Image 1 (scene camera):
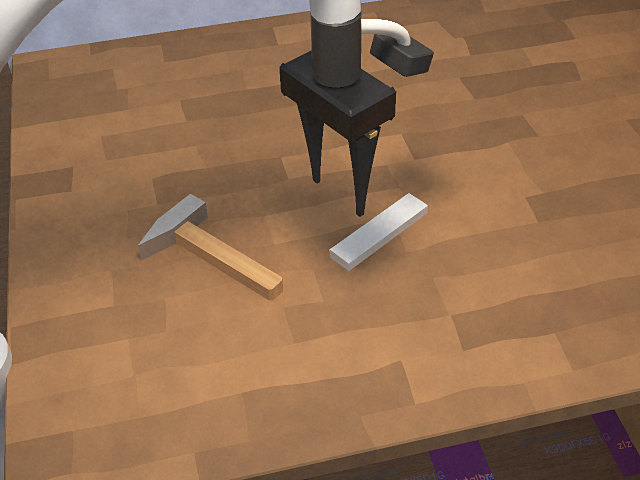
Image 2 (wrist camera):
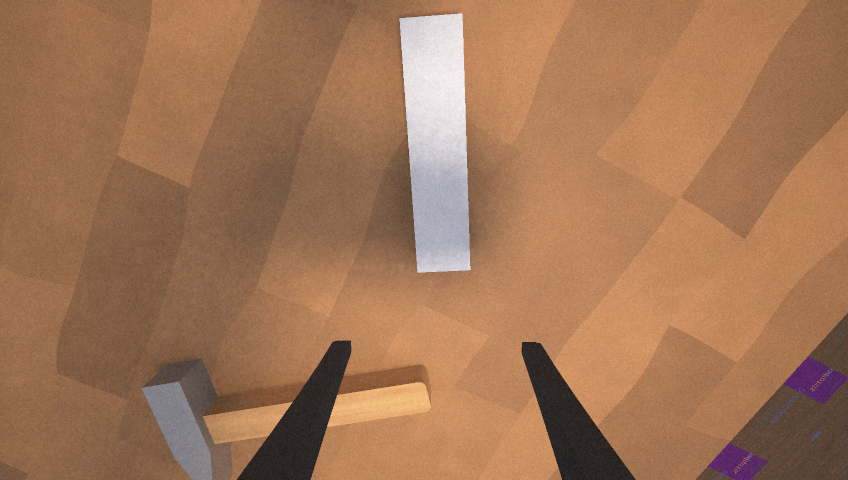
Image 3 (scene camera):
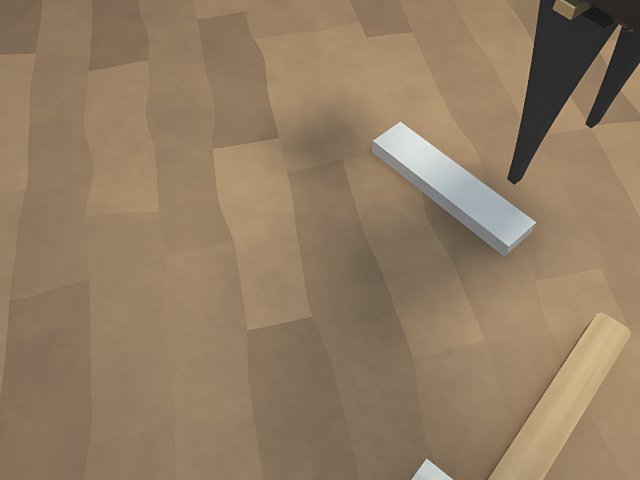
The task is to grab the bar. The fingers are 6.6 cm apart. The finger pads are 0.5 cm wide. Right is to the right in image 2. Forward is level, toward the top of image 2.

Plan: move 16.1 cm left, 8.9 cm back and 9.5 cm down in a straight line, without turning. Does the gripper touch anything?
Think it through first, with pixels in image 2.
Path of the gripper's tip: (435, 346) to (202, 382)
Height above the table: 10.2 cm to 0.7 cm
After 16.9 cm, a finger hits the hammer at (176, 382).
Answer: Yes
